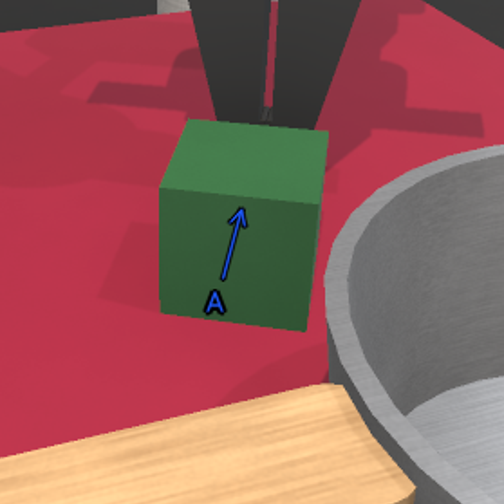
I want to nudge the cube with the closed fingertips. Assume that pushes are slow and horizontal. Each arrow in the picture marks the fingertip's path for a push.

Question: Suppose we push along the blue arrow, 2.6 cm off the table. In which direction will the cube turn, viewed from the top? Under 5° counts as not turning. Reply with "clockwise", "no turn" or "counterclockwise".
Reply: no turn
